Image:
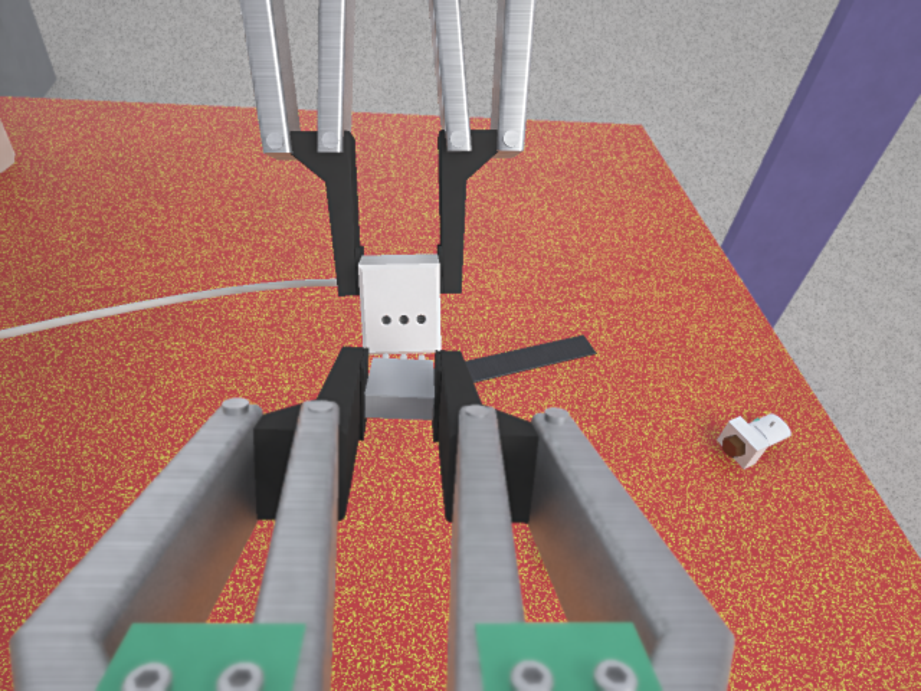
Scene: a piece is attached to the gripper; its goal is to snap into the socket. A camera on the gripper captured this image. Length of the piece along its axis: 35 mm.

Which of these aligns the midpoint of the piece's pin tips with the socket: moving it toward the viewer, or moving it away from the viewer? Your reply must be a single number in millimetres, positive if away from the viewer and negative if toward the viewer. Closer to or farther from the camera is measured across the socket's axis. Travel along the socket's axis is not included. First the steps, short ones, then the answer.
Leading end at (403,357), socket at (403,320)
Gap along the axis ≈ 6.9 mm
Pushed straight in, it lands at (404,349)
Its miss has a component of 29.1 px away from the viewer
Scale that way ≈ 3.24 px/mm
Offset = 29.1 / 3.24 = 9.0 mm
=> -9.0

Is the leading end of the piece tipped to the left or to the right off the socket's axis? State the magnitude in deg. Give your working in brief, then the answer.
Leading end at (403,357)
30 mm back along its center line: (400,398)
If it were straight, that would be at (401,398)
The difference has a component of 1.8 px to the left
At about 4.15 px/mm, that's 1.8 / 4.15 = 0.4 mm
Its rear end leans asin(0.4 / 30) = 1° that way, so its leading end points to the right
=> right, 1 degree

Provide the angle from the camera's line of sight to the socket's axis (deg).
16 degrees

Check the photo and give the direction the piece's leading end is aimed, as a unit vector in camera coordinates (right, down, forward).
[-0.05, -0.32, 0.95]
